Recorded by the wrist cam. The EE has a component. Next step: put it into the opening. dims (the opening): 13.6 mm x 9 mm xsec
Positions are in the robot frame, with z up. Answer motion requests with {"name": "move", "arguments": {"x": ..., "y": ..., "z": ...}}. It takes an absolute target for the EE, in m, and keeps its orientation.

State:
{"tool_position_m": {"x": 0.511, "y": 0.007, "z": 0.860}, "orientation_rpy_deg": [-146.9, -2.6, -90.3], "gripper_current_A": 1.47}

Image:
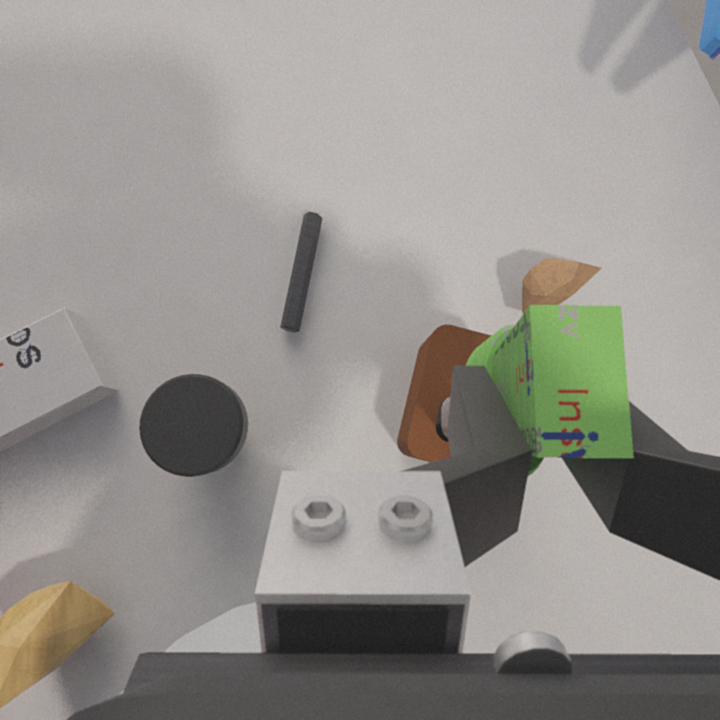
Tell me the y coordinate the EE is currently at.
0.007 m
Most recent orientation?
[-146.9, -2.6, -90.3]
